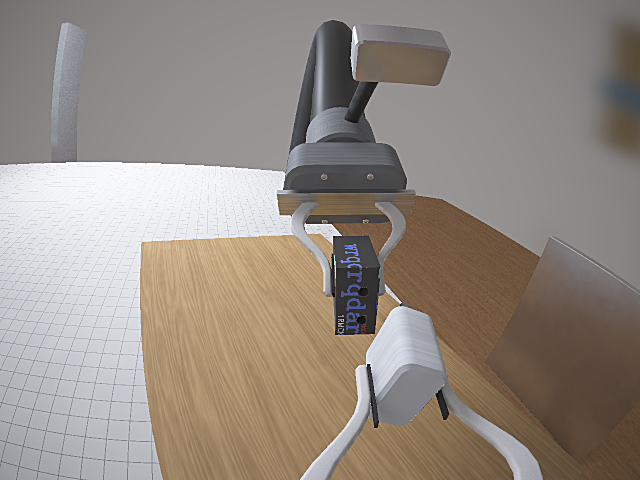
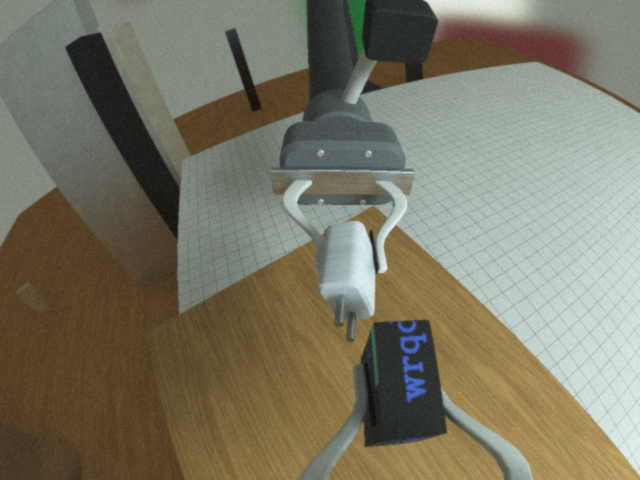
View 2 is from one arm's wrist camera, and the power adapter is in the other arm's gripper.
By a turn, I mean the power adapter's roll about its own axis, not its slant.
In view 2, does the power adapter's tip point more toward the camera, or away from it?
Toward

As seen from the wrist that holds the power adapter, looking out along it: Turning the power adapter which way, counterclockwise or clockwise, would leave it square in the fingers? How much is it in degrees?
Counterclockwise, 21°

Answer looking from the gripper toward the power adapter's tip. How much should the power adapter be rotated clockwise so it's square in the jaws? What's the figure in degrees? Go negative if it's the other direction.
-21

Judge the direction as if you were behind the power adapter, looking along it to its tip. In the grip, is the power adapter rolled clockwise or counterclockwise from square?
Clockwise
